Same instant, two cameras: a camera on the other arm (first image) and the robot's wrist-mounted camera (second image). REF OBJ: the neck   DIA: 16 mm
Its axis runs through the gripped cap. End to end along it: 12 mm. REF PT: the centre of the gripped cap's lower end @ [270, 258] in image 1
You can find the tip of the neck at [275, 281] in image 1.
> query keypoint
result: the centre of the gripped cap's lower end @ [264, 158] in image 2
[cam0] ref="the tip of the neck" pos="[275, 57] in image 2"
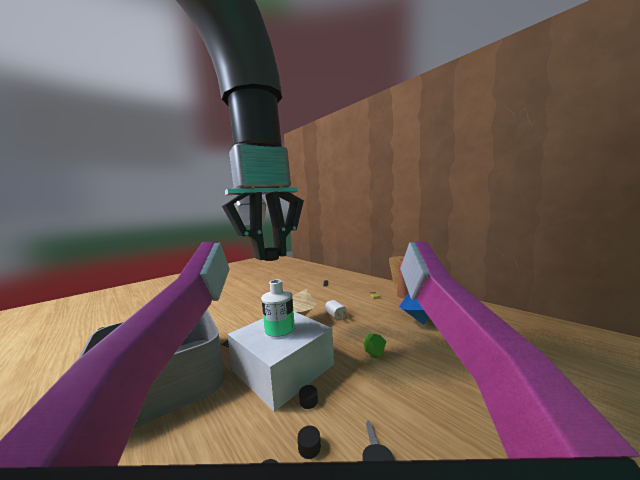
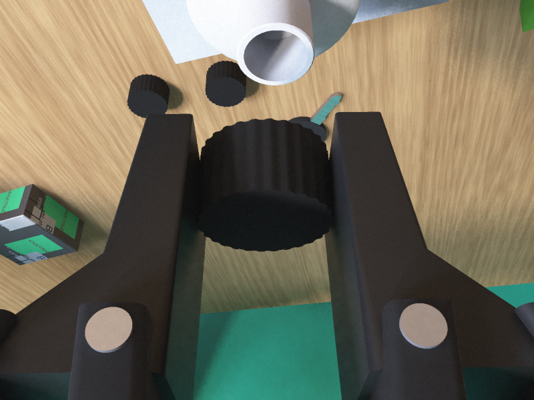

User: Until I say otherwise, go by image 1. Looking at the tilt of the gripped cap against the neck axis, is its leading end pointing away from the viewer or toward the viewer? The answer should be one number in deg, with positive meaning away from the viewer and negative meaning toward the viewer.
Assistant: 5

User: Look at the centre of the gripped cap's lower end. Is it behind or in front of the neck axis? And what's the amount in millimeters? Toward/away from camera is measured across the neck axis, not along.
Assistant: 3.2 mm behind

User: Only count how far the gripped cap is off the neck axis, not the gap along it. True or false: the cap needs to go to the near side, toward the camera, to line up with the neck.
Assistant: True

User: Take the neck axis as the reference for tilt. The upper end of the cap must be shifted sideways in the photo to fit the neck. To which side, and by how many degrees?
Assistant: Left, 2°

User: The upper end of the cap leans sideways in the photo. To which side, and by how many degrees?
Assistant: Right, 2°

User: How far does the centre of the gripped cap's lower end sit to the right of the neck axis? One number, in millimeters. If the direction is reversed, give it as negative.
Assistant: -3.9

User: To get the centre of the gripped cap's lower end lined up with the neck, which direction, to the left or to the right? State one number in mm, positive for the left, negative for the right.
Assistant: -3.9
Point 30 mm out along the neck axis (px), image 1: [273, 258]
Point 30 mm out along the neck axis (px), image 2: [280, 174]
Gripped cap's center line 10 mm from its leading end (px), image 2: [265, 212]
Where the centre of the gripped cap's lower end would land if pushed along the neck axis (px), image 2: [262, 39]
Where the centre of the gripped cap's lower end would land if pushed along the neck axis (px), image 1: [272, 281]

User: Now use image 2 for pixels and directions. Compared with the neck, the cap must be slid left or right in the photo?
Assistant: Right

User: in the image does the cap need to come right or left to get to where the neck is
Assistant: right
